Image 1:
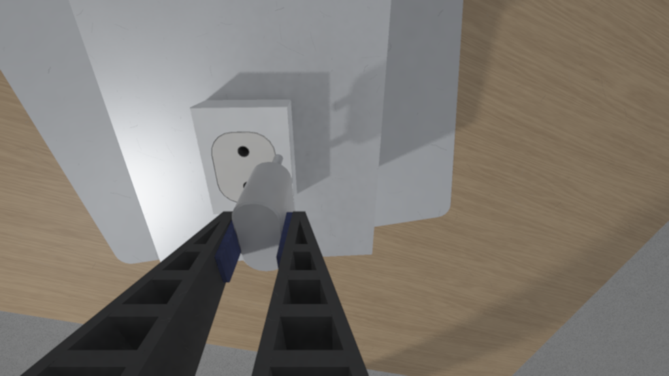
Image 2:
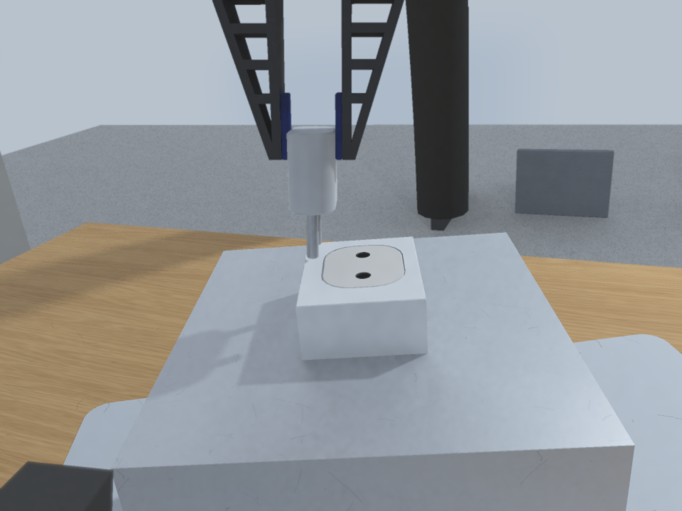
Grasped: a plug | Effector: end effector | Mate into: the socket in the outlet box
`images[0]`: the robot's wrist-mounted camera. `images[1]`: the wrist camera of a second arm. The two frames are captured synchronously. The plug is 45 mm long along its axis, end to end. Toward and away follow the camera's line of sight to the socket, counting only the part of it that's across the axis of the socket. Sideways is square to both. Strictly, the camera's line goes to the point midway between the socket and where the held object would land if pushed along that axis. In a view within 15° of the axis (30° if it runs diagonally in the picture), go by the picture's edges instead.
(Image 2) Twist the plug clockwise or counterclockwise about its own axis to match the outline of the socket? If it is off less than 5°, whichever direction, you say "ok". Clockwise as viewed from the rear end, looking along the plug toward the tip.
ok
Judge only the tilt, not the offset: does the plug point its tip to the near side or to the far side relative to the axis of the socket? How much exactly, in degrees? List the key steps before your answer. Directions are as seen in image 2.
If it were straight, the plug would be seen about 67° from end-on
It's seen about 74° from end-on
Its rear end leans 74 - 67 = 7° to the far side, so its tip points to the near side
Answer: 7° to the near side
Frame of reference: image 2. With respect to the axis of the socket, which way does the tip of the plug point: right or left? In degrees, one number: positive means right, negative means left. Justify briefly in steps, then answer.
Tip at (314, 250)
30 mm back along its center line: (313, 171)
If it were straight, that would be at (306, 174)
The difference has a component of 6.8 px right
At about 2.75 px/mm, that's 6.8 / 2.75 = 2.5 mm
Its rear end leans asin(2.5 / 30) = 5° that way, so its tip points left
Answer: -5
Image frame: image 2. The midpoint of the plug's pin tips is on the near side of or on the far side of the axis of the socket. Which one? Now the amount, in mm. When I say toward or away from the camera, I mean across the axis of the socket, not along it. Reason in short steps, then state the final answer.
Image 2: tip at (314, 250), socket at (363, 264)
Image 1: tip at (280, 175), socket at (246, 169)
Let g be the gap along the axis, d the offset away from image 2's camera, and s the offset to the right in image 2
s ≈ -17.9 mm
In image 2 it looks 6.7 mm out along the axis: 0.91 g + 0.41 d + 0.02 s = 6.7
In image 1 it looks 15.4 mm across the axis (right is positive): 0.6 d - 0.8 s = 15.4
Solving: g = 6.9 mm, d = 1.8 mm
Answer: 1.8 mm to the far side
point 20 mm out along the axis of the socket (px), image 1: (236, 186)
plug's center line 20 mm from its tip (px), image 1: (273, 199)
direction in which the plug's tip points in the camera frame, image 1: [0.00, -0.56, 0.83]
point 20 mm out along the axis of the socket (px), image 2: (359, 215)
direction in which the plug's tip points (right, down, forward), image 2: [0.00, 0.96, 0.28]
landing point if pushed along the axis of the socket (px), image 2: (316, 267)
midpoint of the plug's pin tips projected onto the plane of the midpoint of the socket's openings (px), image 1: (282, 169)
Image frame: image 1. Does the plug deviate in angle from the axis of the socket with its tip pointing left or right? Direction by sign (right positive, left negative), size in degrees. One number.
+1
